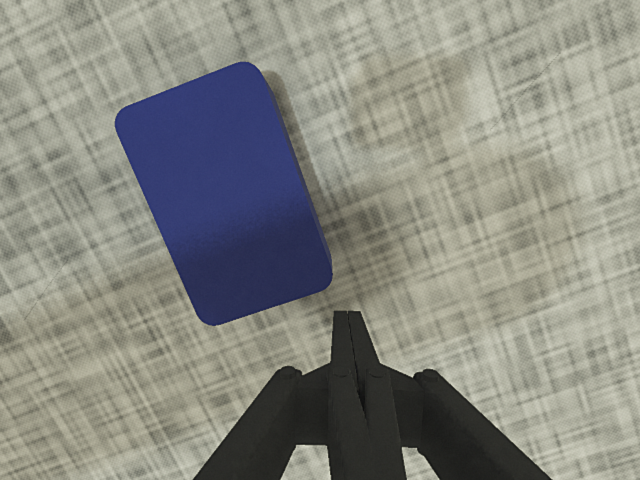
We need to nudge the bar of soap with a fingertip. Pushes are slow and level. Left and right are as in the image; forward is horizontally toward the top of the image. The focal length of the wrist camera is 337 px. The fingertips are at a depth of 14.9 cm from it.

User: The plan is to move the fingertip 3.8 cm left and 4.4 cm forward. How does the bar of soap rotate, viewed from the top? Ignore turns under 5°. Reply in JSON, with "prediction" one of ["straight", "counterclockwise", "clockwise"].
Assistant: {"prediction": "straight"}

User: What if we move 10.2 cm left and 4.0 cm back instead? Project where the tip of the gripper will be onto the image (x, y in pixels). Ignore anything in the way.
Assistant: (128, 407)
